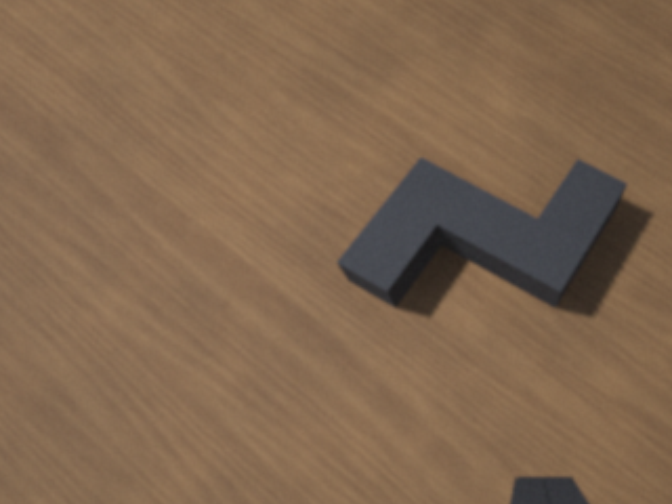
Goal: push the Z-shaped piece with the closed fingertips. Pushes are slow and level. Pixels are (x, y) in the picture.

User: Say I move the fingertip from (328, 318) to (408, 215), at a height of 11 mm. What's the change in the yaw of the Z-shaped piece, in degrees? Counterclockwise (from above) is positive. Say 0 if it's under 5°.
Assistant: -19
